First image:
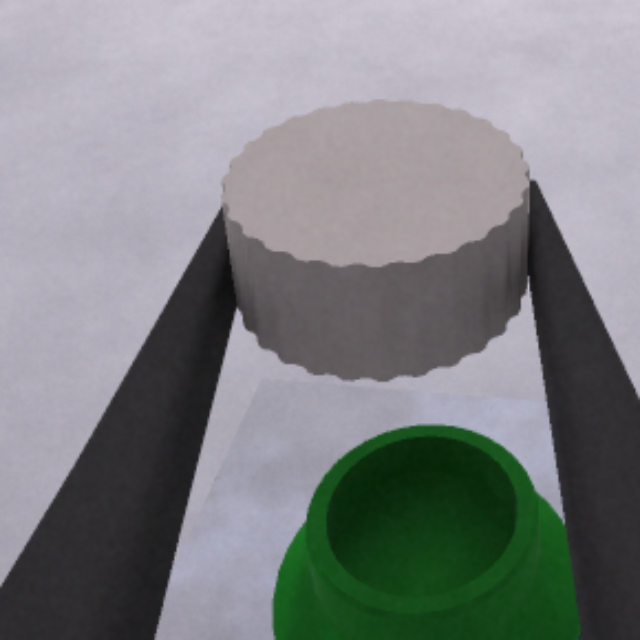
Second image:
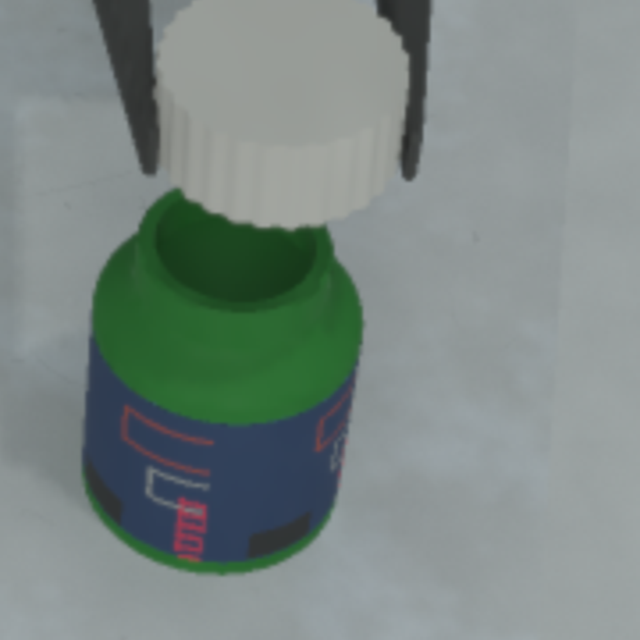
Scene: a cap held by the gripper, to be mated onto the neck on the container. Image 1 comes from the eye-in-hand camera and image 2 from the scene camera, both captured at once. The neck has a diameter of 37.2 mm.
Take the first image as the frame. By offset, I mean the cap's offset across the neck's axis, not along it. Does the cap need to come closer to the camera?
Yes.
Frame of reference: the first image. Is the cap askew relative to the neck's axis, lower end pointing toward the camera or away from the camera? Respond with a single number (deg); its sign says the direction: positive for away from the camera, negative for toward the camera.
0
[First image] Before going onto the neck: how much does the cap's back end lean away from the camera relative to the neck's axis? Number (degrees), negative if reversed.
0
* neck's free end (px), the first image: (422,509)
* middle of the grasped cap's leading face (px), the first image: (383,278)
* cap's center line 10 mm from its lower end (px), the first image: (380,224)
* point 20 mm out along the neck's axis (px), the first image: (414,419)
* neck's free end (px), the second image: (235,242)
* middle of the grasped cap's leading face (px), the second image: (276,141)
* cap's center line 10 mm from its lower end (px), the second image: (279,99)
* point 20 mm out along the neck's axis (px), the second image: (243,166)
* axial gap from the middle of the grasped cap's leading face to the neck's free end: 0.038 m
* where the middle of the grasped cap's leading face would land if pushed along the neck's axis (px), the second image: (258,288)
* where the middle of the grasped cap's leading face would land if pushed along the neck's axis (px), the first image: (401,453)
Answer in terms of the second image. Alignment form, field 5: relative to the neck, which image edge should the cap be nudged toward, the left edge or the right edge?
Left edge
